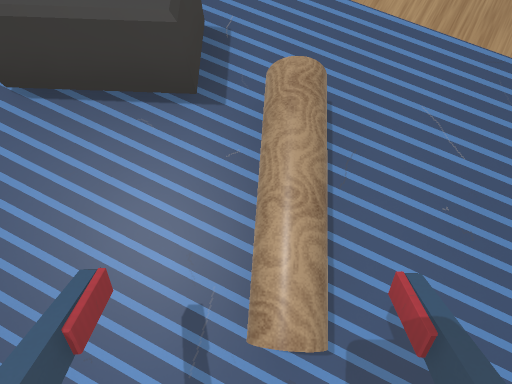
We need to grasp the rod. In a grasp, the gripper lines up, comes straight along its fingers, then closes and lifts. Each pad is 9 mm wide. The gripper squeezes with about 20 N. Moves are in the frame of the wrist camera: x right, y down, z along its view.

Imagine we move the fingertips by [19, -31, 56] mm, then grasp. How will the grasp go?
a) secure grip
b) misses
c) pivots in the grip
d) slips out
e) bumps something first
a

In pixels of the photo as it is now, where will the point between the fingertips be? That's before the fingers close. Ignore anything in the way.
[292, 179]

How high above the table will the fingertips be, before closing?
13 mm

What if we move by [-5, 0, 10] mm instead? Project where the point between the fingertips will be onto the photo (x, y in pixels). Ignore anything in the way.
[236, 271]

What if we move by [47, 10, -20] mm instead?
[460, 350]

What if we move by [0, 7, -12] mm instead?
[250, 322]
